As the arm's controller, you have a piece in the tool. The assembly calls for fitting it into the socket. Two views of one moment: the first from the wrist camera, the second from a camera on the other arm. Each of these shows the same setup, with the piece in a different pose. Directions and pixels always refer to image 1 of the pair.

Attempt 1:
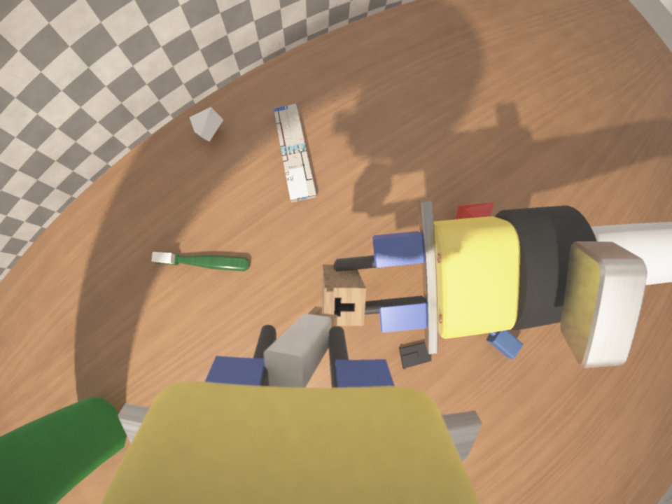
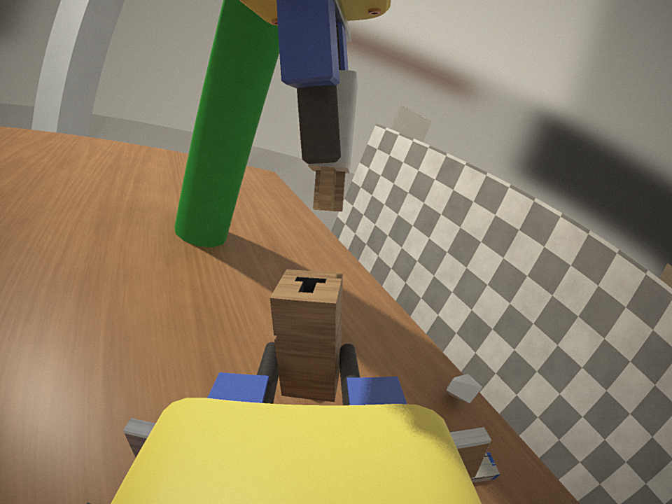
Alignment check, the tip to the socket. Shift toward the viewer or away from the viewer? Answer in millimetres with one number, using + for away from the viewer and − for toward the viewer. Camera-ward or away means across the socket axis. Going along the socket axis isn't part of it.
6.0
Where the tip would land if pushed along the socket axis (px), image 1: [324, 299]
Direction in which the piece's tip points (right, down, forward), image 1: [0.25, -0.18, 0.95]

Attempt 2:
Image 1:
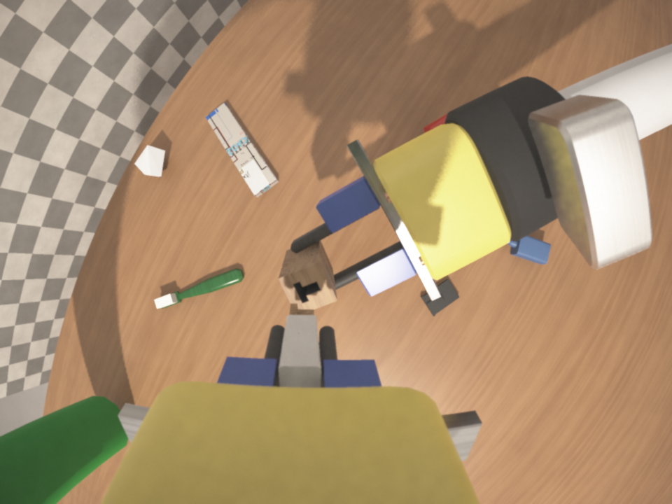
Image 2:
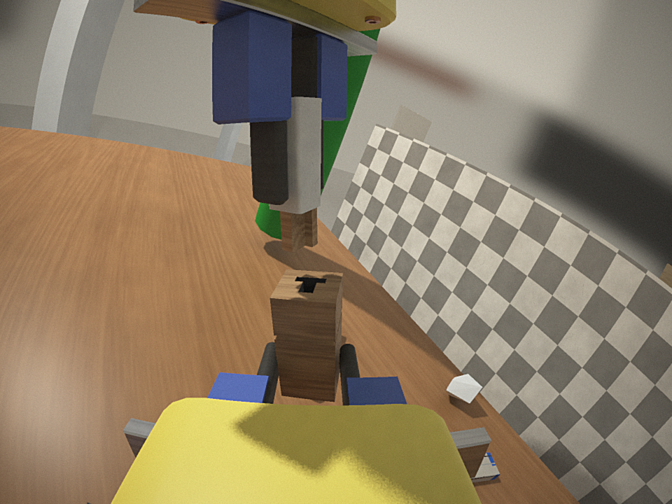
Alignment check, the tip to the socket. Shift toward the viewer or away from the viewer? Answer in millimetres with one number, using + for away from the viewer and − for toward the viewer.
-6.0
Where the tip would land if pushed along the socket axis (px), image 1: [303, 301]
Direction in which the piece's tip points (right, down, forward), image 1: [-0.08, -0.29, 0.95]
